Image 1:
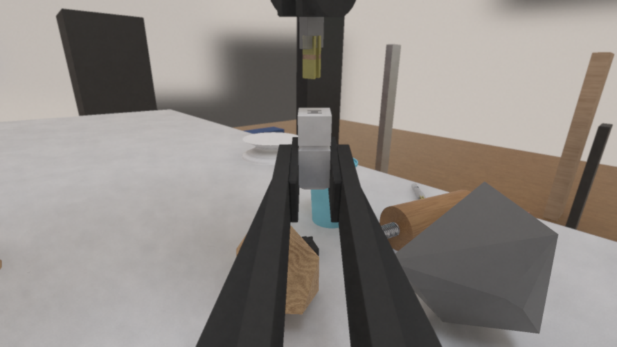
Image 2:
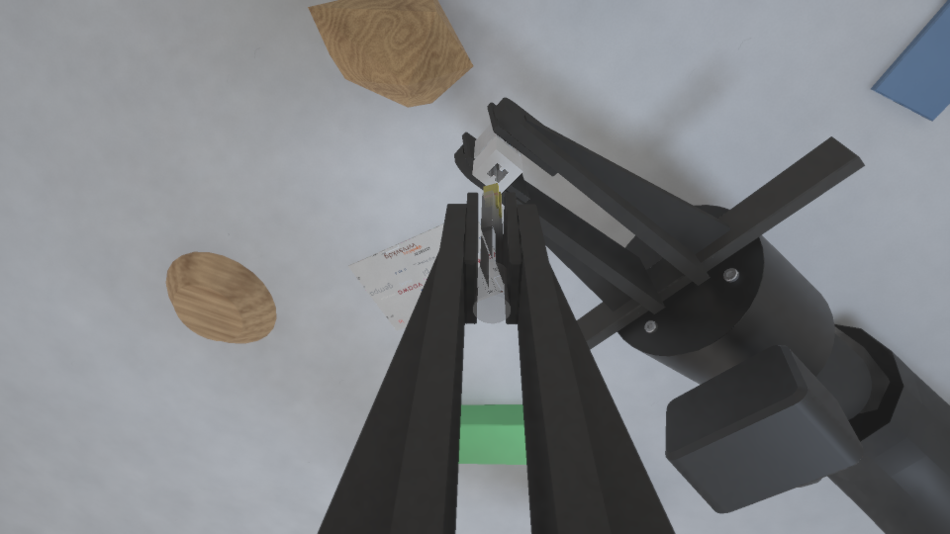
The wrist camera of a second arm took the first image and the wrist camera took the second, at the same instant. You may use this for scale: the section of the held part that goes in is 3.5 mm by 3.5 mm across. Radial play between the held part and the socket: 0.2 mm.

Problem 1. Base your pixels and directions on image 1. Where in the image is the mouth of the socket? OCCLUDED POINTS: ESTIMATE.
[314, 111]
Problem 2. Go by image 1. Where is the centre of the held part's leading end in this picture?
[311, 77]
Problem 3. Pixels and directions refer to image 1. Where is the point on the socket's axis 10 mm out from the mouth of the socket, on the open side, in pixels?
[314, 75]
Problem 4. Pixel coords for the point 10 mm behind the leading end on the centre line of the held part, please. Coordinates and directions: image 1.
[311, 38]
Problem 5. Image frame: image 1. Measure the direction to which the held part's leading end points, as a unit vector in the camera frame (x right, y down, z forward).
[0.00, 0.90, 0.45]
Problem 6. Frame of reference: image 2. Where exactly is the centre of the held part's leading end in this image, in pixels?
[492, 190]
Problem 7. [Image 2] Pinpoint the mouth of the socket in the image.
[497, 173]
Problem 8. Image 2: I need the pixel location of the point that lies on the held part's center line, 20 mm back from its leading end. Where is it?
[492, 236]
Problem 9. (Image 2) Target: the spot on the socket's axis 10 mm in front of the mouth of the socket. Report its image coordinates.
[497, 191]
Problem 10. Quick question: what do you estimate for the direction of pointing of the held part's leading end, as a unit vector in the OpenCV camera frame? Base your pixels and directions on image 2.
[0.03, -0.61, 0.79]
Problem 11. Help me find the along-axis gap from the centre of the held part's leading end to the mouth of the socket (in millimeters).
9.4
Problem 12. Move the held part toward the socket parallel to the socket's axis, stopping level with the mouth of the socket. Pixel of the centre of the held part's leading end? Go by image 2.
[492, 173]
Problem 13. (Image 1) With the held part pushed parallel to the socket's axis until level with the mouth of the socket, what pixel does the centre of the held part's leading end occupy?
[311, 111]
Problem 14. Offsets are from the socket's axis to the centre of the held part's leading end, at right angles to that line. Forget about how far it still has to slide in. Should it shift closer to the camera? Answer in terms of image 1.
Yes
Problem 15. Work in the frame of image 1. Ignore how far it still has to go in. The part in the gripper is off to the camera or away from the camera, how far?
Away from the camera, 0.9 mm.
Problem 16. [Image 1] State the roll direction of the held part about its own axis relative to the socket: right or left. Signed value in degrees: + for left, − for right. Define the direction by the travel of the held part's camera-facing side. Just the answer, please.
32
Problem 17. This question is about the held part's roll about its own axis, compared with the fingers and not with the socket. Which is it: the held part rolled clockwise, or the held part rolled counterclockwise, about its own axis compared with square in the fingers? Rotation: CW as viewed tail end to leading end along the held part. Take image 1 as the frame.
Counterclockwise
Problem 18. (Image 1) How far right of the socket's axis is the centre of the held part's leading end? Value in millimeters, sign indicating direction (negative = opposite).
-0.9
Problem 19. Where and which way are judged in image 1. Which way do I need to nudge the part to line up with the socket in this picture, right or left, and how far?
Right, 0.9 mm
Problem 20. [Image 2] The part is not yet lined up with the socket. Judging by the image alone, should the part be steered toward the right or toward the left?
Toward the right
